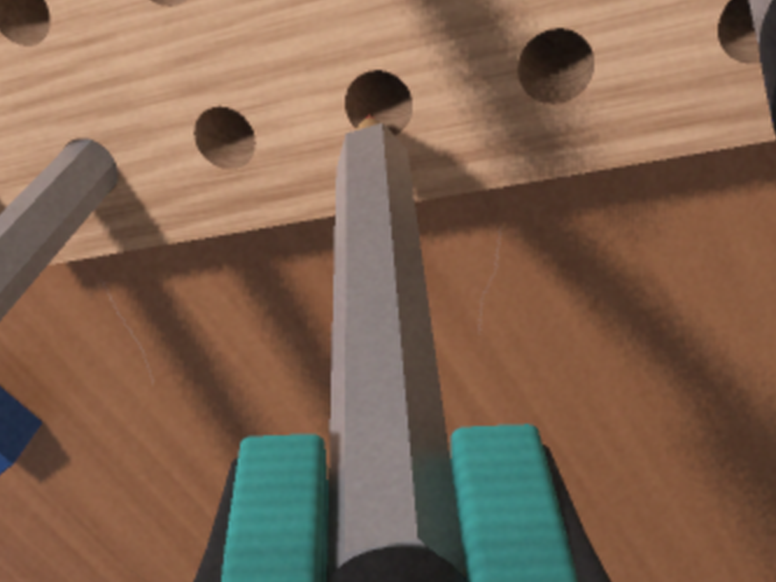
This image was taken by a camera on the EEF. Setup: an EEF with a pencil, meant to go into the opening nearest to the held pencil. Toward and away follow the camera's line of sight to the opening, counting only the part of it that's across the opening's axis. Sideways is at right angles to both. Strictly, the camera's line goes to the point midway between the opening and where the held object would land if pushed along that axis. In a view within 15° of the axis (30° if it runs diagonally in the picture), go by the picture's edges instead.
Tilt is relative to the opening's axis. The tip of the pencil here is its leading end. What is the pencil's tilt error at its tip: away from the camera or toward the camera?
The tip is off by 10° away from the camera.
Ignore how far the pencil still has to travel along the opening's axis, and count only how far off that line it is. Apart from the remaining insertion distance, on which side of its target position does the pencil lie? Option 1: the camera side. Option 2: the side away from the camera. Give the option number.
2
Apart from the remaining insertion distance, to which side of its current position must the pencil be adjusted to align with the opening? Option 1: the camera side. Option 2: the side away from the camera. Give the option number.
1
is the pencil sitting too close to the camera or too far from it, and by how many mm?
too far from the camera, 2.5 mm
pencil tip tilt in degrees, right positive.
-9
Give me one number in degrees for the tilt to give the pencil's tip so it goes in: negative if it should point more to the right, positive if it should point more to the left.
-9°
